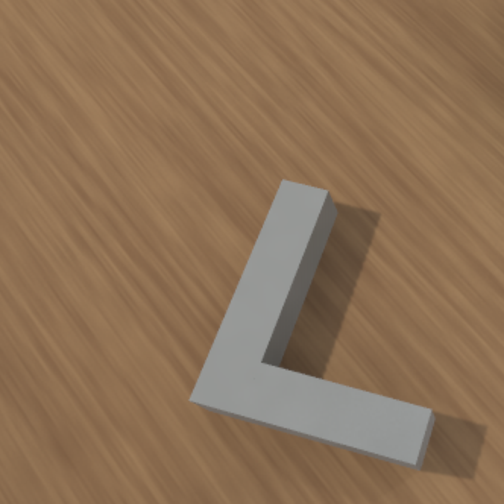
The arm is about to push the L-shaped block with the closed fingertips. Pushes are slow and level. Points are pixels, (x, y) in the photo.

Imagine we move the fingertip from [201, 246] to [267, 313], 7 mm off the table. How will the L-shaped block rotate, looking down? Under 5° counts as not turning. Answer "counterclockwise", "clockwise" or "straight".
straight
